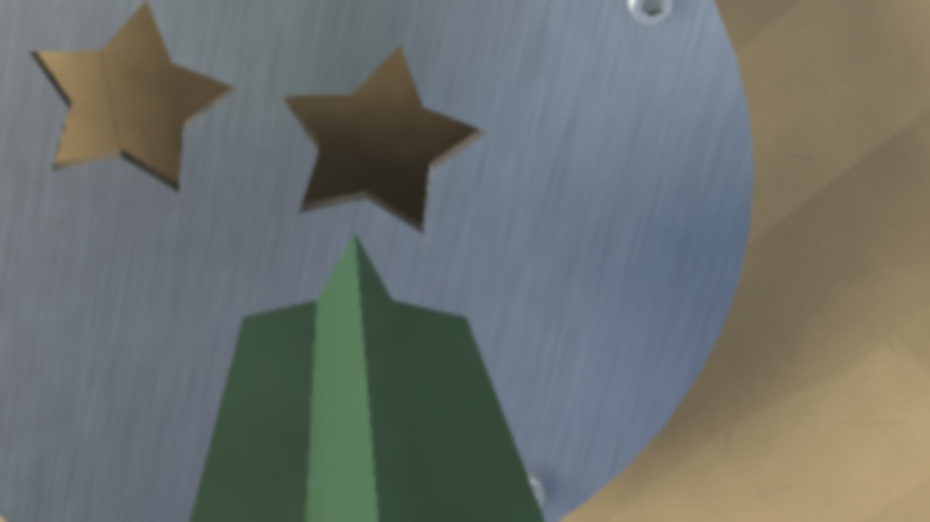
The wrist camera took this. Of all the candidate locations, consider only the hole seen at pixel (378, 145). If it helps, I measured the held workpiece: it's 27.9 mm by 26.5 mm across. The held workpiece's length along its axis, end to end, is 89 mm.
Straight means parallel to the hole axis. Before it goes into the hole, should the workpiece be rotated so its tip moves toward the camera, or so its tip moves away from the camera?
It should be rotated so its tip moves toward the camera.
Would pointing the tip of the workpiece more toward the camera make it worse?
No
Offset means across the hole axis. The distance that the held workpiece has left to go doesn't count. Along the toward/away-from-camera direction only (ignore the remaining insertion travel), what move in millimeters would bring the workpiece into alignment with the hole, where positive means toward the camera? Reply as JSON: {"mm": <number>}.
{"mm": 13.4}
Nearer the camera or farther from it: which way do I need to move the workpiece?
Nearer the camera.
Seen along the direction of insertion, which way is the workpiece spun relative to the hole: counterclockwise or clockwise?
It's spun counterclockwise.
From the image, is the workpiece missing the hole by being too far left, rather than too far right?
Yes
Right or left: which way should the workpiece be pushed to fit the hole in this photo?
It should be pushed to the right.
